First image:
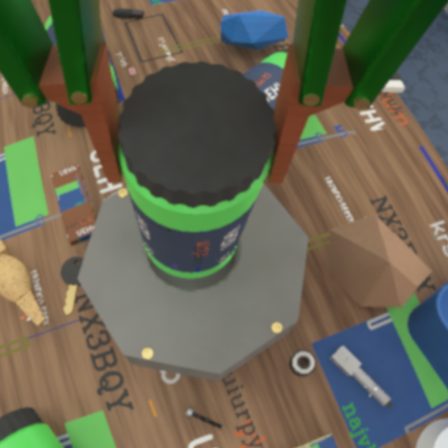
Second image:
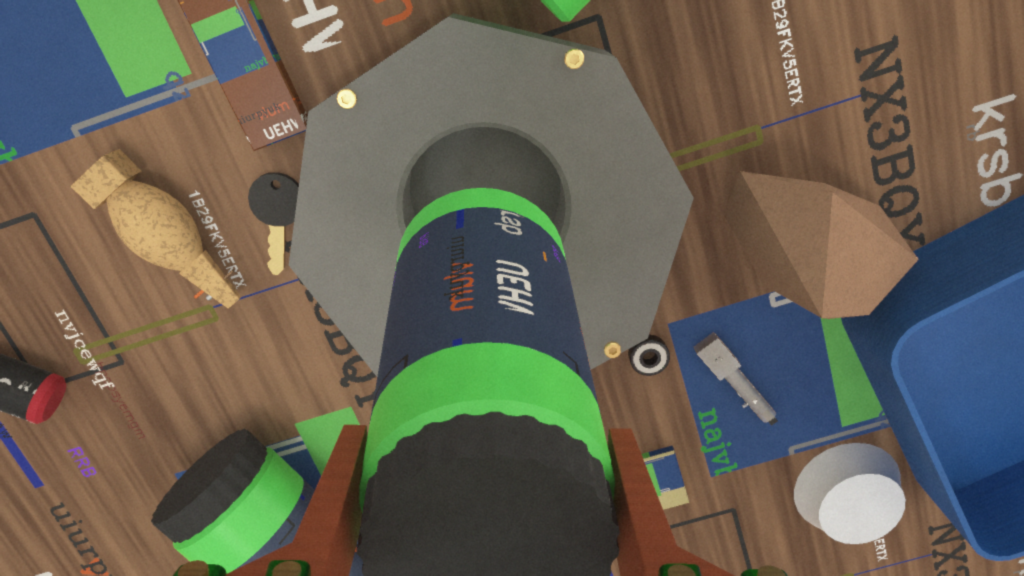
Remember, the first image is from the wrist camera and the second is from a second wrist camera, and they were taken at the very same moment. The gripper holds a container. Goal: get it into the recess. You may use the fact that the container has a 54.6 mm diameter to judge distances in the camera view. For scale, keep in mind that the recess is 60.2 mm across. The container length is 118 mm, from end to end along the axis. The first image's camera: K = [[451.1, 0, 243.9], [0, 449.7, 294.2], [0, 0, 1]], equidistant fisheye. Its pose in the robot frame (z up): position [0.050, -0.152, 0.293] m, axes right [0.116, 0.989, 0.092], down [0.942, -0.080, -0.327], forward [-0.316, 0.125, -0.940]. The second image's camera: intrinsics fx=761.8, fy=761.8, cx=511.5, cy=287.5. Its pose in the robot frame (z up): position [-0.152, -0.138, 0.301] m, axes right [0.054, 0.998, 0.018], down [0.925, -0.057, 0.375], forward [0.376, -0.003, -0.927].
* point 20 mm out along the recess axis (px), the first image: (191, 230)
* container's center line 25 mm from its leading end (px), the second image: (482, 302)
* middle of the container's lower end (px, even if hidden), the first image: (190, 232)
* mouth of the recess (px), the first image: (192, 244)
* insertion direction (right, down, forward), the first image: [-0.09, 0.33, 0.94]
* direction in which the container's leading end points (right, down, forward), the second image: [-0.05, -0.52, 0.85]
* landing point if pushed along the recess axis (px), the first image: (191, 256)
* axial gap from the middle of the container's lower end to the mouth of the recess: 33.4 mm
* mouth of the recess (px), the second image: (484, 210)
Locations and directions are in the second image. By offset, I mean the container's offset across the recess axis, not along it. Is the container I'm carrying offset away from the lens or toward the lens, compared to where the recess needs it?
It's offset away from the lens.
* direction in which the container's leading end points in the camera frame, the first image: [-0.13, 0.17, 0.98]
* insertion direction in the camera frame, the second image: [-0.02, -0.38, 0.93]
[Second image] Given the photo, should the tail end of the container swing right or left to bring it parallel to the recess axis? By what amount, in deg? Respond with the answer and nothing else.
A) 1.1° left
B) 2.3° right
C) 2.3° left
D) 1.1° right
C
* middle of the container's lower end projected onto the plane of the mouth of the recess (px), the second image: (483, 230)
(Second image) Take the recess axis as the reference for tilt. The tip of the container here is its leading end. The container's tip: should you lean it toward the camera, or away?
away
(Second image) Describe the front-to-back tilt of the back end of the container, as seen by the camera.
Leaning away from the camera
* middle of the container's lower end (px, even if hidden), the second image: (481, 261)
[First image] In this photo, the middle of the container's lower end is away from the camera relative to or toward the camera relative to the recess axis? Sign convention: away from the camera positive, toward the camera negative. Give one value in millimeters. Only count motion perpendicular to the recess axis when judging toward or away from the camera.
-7.8
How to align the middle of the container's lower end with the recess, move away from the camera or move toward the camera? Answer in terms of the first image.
away
